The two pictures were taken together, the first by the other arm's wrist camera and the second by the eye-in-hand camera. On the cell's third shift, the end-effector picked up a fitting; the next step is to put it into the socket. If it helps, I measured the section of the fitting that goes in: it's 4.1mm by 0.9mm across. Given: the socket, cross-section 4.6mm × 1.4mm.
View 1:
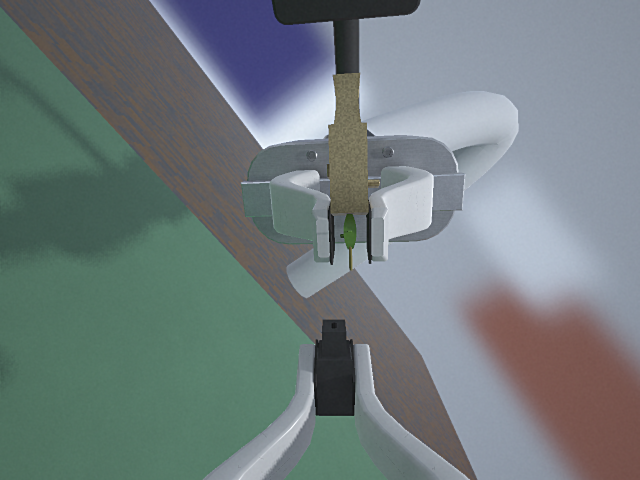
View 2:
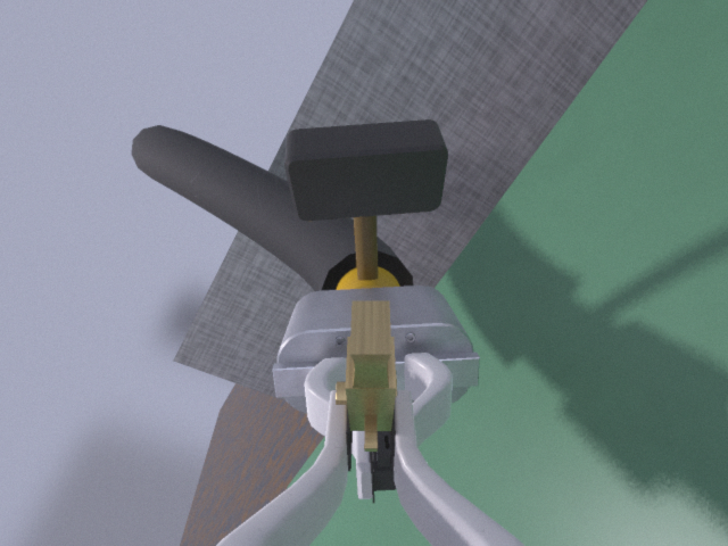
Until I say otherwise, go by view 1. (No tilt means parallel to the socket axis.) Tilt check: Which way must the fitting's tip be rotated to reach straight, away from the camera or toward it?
The tip must be rotated 6° away from the camera.
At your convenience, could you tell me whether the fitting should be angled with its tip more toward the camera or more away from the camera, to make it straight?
Away
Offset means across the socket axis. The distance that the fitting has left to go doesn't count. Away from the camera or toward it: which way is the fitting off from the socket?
away
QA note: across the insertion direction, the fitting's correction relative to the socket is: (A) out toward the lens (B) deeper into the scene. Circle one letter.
A
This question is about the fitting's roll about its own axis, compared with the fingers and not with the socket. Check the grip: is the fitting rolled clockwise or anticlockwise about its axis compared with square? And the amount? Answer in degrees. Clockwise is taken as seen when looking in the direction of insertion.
0°
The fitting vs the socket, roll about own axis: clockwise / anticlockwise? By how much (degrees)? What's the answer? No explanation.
Clockwise, 3°
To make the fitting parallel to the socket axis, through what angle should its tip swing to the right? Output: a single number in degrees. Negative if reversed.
-1
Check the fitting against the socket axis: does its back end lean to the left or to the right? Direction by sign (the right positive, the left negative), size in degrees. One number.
-1
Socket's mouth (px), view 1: (333, 325)
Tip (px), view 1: (350, 270)
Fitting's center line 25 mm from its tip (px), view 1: (348, 182)
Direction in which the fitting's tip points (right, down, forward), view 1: [0.03, 1.00, 0.04]
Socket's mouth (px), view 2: (386, 442)
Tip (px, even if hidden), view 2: (370, 430)
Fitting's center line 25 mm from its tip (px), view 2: (370, 392)
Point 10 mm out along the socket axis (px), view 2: (387, 427)
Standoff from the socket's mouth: 15.4 mm
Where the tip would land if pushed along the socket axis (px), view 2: (371, 453)
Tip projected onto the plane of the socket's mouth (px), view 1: (351, 321)
